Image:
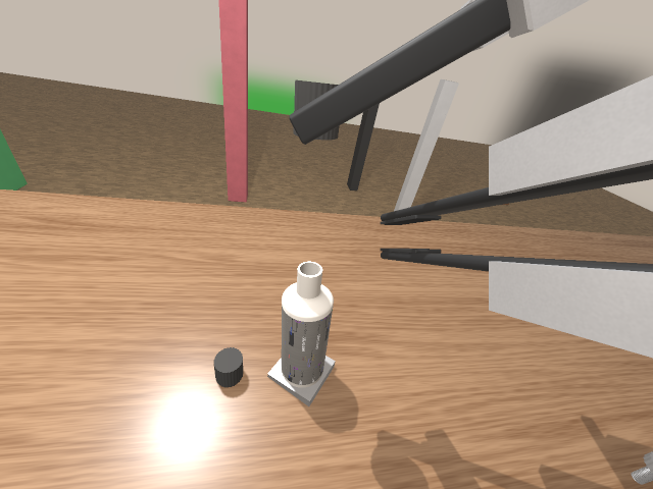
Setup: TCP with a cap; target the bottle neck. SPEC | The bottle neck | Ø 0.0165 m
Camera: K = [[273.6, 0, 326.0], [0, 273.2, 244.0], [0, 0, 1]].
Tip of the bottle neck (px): [310, 268]
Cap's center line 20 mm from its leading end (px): [319, 88]
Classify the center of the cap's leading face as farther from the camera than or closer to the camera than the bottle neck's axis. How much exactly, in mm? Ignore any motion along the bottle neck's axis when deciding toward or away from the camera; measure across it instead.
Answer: Farther, 1.0 mm
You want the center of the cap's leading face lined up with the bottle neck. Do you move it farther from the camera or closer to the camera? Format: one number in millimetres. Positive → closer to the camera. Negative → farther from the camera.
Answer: 1.0
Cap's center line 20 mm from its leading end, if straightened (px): [318, 88]
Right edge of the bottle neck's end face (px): [322, 269]
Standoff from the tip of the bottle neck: 82.3 mm
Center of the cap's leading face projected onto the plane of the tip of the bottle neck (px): [306, 267]
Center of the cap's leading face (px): [315, 135]
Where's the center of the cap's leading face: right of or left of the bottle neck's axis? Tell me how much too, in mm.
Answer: Left, 2.3 mm
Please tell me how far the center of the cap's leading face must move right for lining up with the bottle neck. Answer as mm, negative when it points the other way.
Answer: 2.3
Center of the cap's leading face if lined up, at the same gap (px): [320, 136]
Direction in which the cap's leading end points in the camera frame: [-0.10, 0.86, 0.51]
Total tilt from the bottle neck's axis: 3 deg
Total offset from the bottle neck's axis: 2.5 mm
